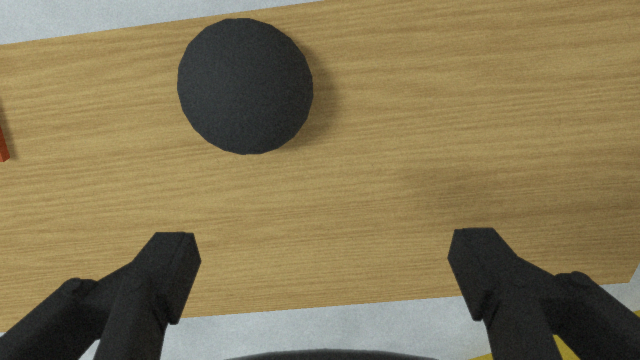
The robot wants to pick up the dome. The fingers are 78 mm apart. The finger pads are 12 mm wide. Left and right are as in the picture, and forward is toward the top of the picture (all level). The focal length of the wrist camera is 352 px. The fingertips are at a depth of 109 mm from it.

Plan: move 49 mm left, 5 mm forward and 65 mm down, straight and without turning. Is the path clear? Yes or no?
Yes

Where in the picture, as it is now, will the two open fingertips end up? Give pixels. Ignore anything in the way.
(129, 137) and (299, 134)

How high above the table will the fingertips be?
41 mm

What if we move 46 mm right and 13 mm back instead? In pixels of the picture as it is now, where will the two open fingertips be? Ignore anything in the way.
(344, 275) and (581, 272)

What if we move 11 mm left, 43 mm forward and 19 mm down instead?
(148, 90) and (420, 85)
